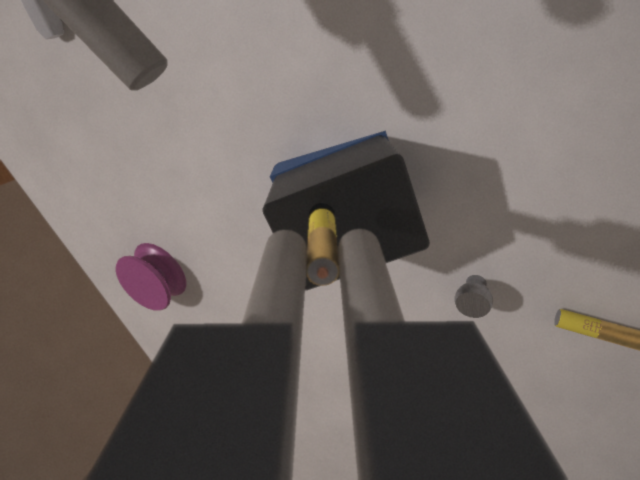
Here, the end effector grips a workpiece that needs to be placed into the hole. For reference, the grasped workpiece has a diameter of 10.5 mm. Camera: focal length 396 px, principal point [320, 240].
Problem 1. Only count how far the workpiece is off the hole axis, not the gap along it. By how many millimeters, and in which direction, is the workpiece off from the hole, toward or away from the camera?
3 mm toward the camera

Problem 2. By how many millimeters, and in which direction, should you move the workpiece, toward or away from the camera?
3 mm away from the camera

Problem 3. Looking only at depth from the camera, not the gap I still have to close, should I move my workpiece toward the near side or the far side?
Toward the far side.
